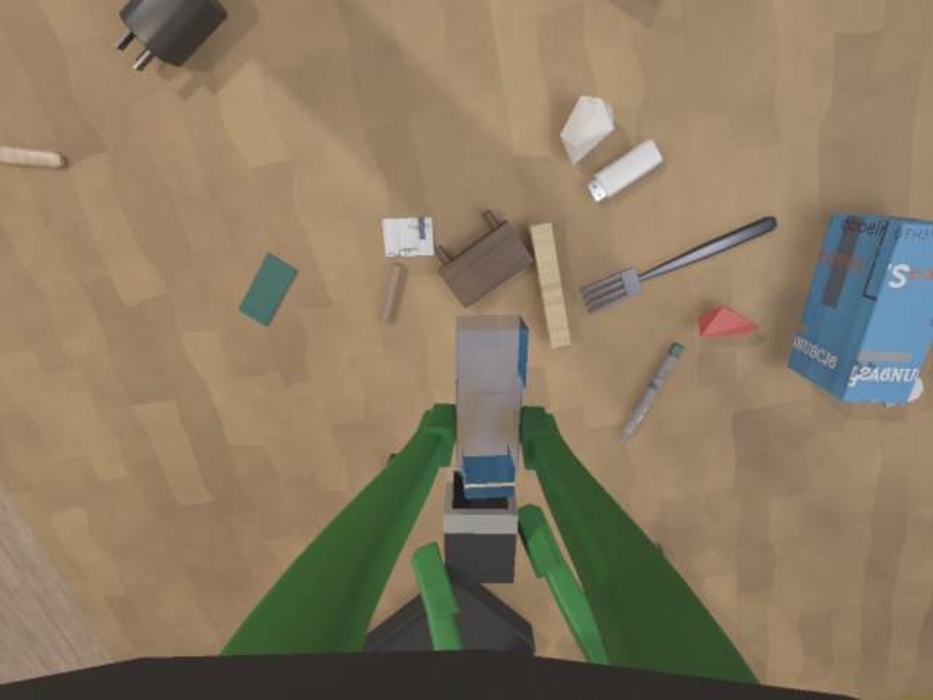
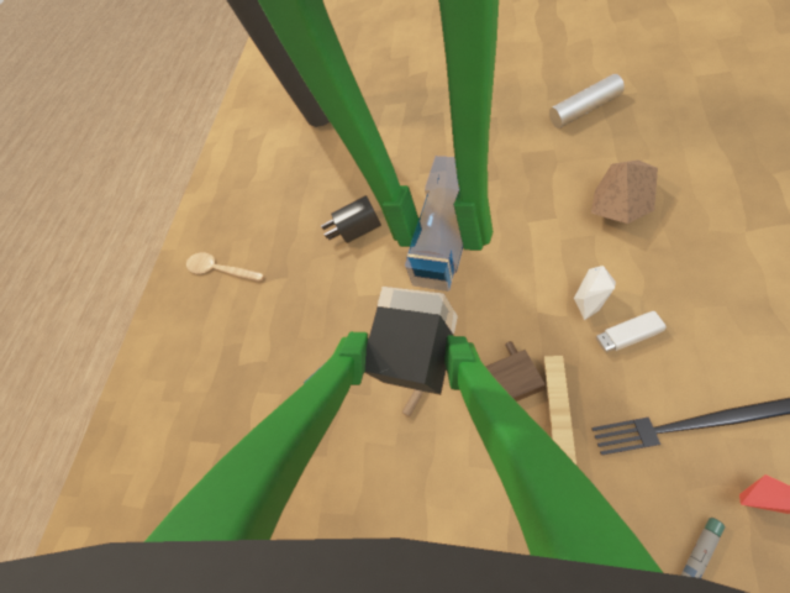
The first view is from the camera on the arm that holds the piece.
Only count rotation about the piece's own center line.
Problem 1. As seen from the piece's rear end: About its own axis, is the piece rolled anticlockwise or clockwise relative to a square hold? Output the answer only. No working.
anticlockwise
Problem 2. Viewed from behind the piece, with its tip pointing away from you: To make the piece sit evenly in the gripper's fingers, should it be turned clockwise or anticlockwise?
clockwise
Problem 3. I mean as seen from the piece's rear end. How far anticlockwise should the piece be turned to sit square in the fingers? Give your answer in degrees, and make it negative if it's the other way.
-8
